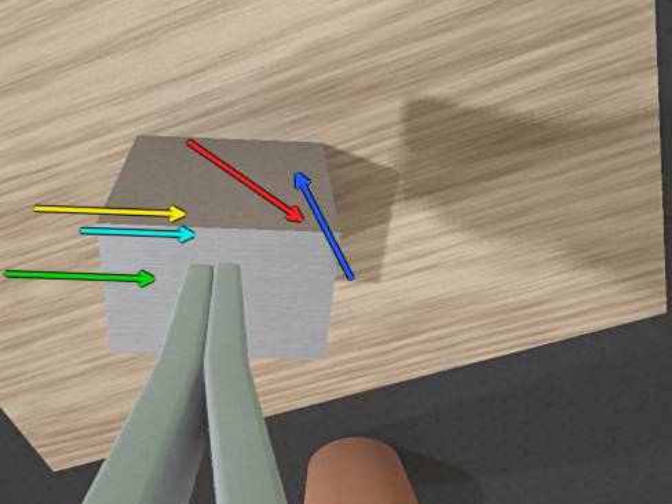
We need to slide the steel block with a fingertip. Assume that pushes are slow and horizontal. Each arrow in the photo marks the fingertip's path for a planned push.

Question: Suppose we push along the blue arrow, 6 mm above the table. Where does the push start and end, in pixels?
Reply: From [351, 278] to [297, 175]

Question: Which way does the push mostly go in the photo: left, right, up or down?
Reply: up

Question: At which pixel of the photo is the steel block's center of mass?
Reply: [224, 239]

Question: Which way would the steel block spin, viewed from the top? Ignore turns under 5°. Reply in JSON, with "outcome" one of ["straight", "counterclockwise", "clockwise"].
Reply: {"outcome": "counterclockwise"}
